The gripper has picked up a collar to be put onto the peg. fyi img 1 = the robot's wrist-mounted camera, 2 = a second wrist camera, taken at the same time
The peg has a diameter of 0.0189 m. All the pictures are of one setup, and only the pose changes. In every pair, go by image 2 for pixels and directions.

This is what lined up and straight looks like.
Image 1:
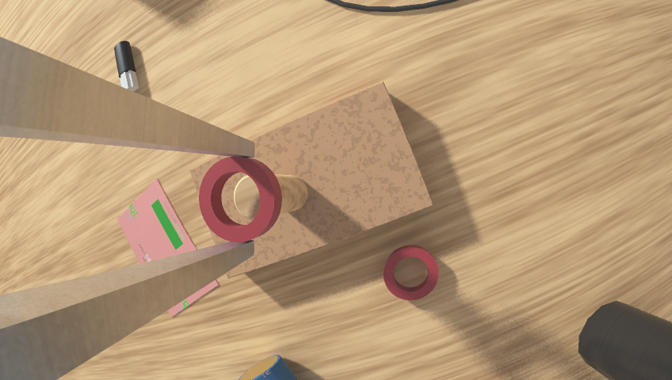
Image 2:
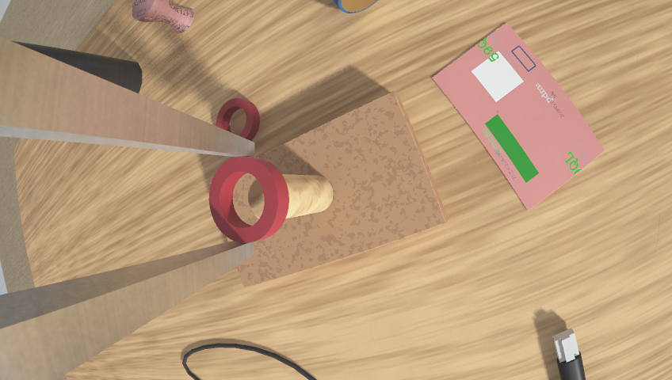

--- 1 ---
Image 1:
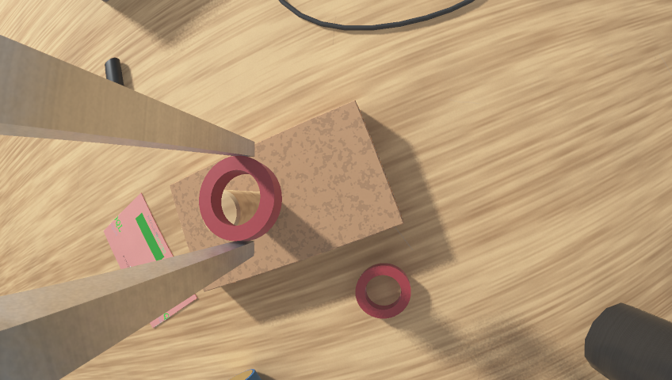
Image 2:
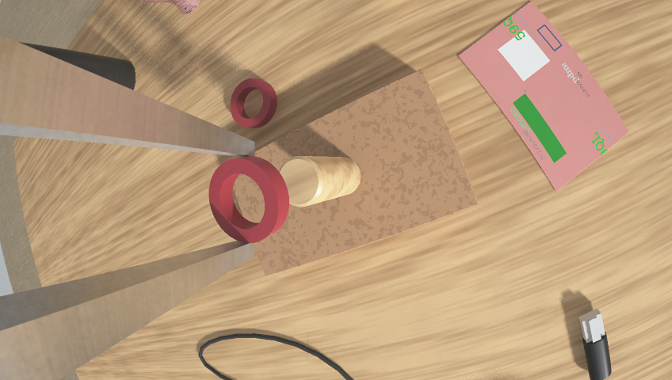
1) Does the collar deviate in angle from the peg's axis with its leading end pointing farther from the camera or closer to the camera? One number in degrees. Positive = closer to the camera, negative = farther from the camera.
+1
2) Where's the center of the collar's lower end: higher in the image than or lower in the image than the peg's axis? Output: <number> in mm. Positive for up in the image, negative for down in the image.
-3.1
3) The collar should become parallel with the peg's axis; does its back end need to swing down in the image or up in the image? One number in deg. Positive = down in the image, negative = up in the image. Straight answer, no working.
-7

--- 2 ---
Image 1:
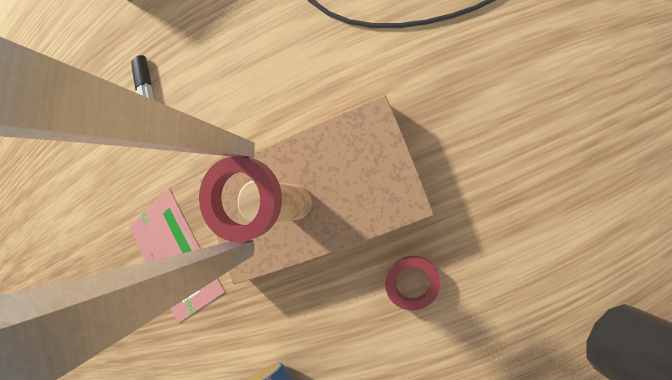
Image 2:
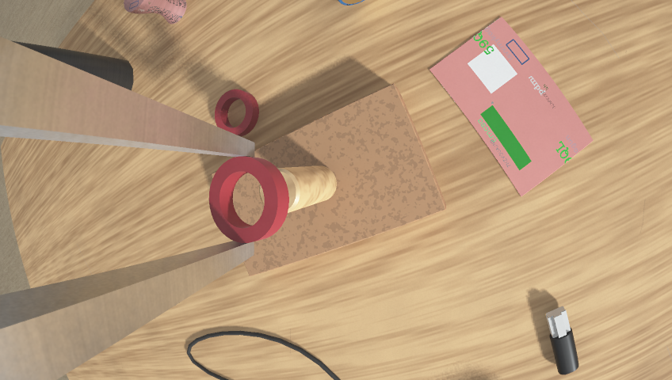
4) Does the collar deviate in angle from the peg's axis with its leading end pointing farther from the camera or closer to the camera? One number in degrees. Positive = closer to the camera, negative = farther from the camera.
+2
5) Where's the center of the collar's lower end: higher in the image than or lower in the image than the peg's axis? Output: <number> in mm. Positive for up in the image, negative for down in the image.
-0.9
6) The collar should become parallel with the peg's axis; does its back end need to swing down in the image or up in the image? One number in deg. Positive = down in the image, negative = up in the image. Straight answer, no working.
+4

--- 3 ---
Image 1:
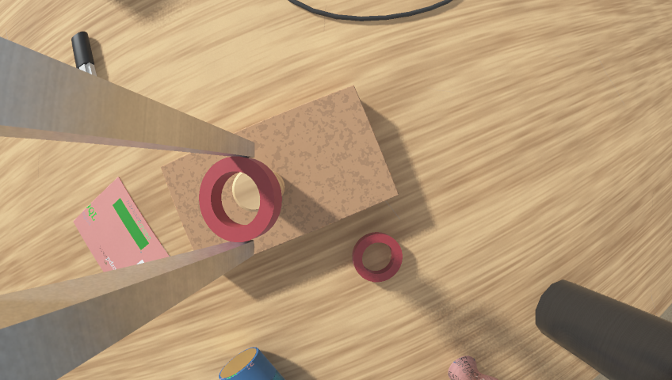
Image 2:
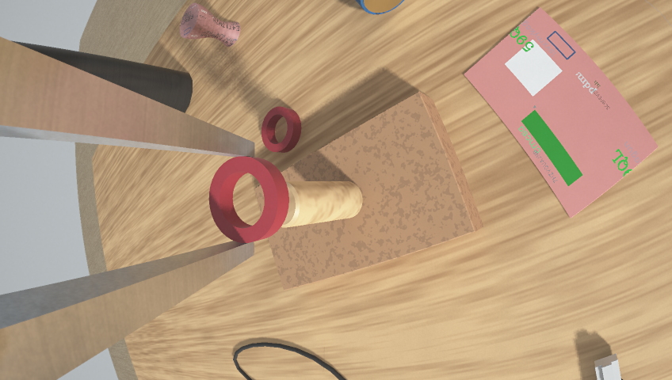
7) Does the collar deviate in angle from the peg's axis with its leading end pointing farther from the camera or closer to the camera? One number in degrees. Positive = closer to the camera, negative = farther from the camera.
-15
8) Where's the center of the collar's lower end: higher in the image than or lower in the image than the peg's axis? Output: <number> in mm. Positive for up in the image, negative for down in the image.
+2.8
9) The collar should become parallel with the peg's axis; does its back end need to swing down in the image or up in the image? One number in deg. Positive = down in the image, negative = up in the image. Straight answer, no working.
-1
